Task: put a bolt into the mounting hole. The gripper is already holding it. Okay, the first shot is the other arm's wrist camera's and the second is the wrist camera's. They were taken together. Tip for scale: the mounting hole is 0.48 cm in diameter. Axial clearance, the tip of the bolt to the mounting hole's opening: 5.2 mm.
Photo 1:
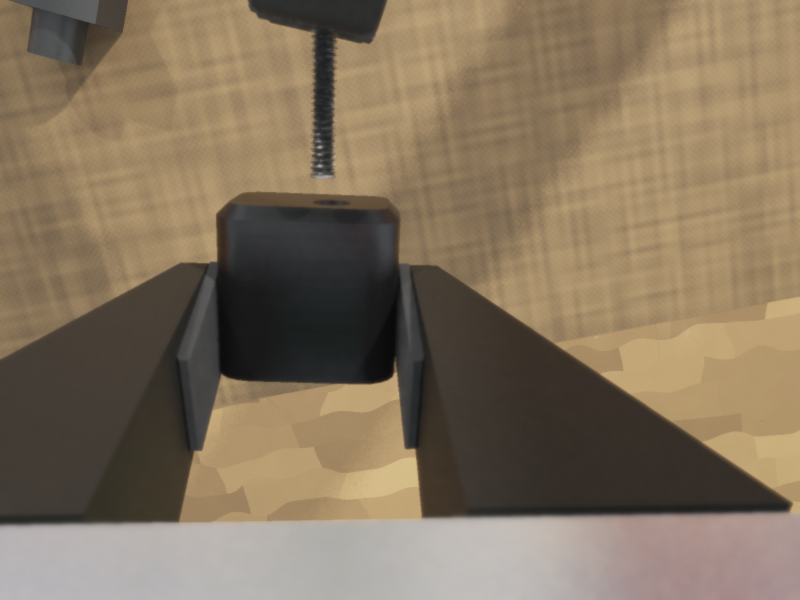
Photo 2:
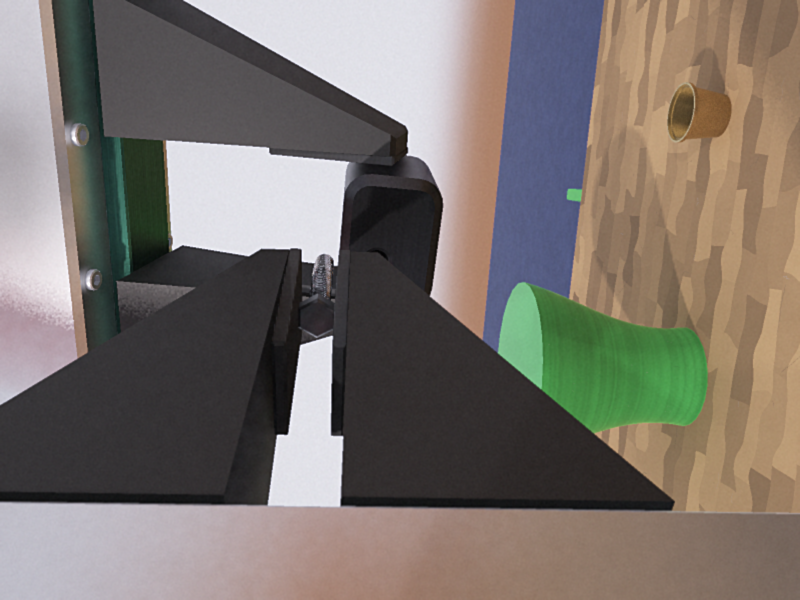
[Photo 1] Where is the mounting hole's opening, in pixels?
[332, 202]
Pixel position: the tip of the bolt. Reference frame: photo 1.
[322, 177]
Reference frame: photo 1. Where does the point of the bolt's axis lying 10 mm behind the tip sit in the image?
[323, 107]
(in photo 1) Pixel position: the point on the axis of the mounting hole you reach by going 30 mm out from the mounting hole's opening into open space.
[335, 6]
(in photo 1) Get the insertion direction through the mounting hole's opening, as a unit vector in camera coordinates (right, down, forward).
[-0.04, 0.96, 0.26]
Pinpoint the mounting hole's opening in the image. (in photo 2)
[377, 262]
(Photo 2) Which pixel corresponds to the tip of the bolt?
[324, 262]
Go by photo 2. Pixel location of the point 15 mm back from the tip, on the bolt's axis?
[321, 288]
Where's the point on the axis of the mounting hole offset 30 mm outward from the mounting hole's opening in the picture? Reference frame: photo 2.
[381, 316]
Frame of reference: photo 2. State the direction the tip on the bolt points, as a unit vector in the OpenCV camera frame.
[-0.05, -0.37, 0.93]
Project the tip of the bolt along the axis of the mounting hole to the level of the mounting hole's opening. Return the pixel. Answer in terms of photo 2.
[325, 254]
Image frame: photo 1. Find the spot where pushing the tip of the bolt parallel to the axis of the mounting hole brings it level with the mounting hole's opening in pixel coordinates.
[322, 212]
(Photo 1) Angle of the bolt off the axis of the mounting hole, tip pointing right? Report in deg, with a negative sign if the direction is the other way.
0
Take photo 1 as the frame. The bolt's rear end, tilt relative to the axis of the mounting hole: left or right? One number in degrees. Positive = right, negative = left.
0
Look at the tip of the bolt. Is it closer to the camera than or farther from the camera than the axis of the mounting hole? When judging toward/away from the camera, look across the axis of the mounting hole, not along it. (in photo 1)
Closer
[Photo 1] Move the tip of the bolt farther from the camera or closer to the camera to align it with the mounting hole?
Farther
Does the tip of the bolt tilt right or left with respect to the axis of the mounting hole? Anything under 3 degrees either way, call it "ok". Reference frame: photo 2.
ok
